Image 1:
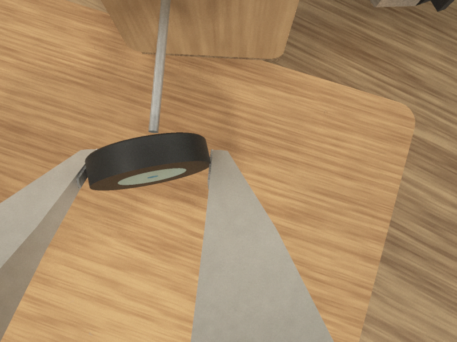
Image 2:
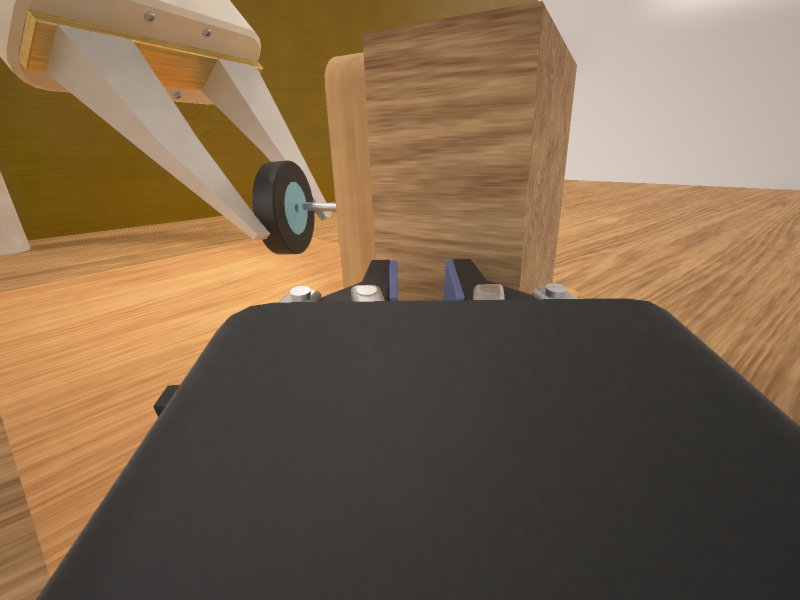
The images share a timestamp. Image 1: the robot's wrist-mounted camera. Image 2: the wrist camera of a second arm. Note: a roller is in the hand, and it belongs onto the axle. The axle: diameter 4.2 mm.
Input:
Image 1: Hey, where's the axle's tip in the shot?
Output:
(153,131)
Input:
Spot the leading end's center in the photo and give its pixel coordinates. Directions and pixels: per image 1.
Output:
(147,150)
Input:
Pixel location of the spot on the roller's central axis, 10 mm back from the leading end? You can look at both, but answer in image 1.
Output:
(152,173)
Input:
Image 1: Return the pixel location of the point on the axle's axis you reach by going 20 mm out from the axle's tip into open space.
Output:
(148,179)
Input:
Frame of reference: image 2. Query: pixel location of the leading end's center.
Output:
(296,208)
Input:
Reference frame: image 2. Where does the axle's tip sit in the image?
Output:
(304,206)
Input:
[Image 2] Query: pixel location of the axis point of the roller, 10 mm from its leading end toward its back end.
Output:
(279,209)
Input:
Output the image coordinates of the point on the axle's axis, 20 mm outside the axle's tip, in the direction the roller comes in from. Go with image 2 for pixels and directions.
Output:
(276,205)
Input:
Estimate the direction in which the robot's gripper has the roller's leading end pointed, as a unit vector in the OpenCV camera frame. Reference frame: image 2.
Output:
[0.98, 0.00, -0.19]
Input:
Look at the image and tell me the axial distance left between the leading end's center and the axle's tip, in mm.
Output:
7.7
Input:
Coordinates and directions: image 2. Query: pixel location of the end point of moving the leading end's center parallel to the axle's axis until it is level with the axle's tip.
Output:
(307,209)
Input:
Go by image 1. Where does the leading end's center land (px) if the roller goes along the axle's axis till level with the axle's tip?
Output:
(149,132)
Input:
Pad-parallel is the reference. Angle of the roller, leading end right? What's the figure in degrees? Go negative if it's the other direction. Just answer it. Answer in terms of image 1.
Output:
-13
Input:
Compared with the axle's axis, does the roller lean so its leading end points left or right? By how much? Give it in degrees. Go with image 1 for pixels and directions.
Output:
16° left
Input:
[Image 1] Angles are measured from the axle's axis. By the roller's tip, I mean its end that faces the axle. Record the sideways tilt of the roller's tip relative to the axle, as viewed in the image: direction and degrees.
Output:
Left, 16°
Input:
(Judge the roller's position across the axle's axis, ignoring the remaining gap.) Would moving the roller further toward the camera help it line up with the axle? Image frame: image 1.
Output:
Yes
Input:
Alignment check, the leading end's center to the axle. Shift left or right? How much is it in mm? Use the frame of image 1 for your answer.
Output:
1.7 mm right
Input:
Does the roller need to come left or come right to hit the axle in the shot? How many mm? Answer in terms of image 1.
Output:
Right, 1.7 mm
